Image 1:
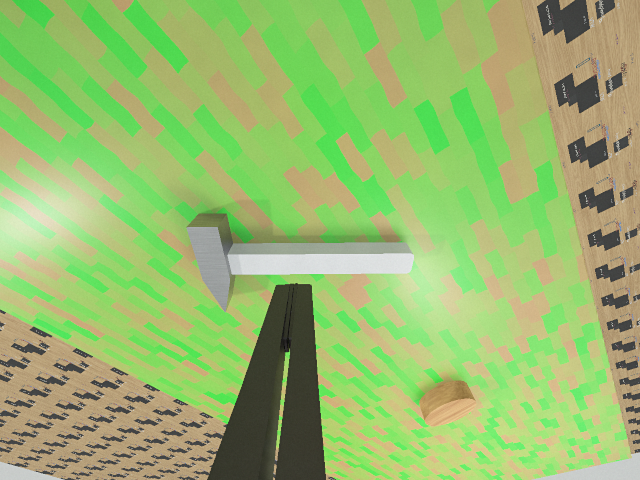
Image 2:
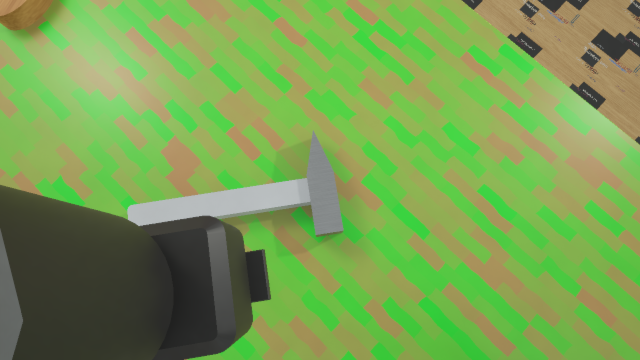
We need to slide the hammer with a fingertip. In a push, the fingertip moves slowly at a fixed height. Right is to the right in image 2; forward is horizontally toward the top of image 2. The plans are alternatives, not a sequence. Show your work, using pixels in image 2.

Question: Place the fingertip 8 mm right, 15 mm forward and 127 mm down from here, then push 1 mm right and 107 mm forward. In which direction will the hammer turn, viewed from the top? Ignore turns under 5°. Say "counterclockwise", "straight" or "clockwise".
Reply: Center of mass: (312, 193)
Path: (252, 263) to (257, 154)
Looking along the push, its line passes 56 mm left of the center of mass.
Pushing on the left turns it clockwise.
Answer: clockwise

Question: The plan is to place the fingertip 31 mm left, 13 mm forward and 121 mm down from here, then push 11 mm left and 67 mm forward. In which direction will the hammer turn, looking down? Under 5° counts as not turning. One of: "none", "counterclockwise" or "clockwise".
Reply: Center of mass: (312, 193)
Path: (209, 266) to (202, 194)
Looking along the push, its line passes 105 mm left of the center of mass.
Pushing on the left turns it clockwise.
Answer: clockwise

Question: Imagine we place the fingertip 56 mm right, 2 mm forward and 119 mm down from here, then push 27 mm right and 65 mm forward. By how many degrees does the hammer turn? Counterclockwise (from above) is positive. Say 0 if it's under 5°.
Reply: Center of mass: (312, 193)
Path: (303, 278) to (332, 207)
Looking along the push, its line passes 23 mm right of the center of mass.
Pushing on the right turns it counterclockwise.
Answer: 19

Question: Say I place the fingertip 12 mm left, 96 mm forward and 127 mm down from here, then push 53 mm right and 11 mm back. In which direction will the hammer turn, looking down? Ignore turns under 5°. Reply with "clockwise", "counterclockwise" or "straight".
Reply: Center of mass: (312, 193)
Path: (236, 179) to (289, 190)
Looking along the push, its line passes 1 mm right of the center of mass.
The fingertip meets that side 69° from head-on, so it slides along it, and the force ends up right of the center of mass.
That turns it counterclockwise.
Answer: counterclockwise

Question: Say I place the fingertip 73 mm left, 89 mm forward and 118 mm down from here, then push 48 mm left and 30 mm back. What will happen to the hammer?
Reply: Center of mass: (312, 193)
Path: (169, 185) to (116, 216)
Looking along the push, its line passes 79 mm right of the center of mass.
The fingertip meets that side 67° from head-on, so it slides along it, and the force ends up near the center of mass.
Answer: It slides along with almost no turn.
